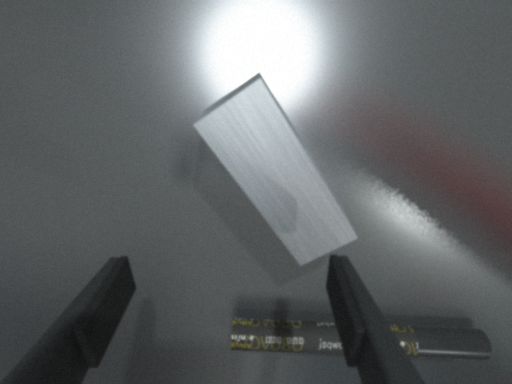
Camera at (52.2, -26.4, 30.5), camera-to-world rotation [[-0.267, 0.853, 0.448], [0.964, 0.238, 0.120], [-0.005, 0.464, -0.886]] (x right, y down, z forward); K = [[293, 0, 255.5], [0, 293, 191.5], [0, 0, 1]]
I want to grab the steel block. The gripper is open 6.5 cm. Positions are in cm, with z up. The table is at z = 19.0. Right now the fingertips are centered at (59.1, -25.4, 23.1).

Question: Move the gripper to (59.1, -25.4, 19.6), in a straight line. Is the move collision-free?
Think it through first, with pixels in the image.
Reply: Path of the gripper's tip: (229, 271) to (236, 214)
Height above the table: 4.1 cm to 0.6 cm
After 1.9 cm, a finger hits the steel block at (316, 250).
Answer: No.

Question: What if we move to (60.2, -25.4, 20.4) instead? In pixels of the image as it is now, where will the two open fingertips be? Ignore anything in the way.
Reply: (154, 246) and (303, 245)

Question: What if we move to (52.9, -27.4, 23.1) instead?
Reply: (66, 59) and (346, 55)
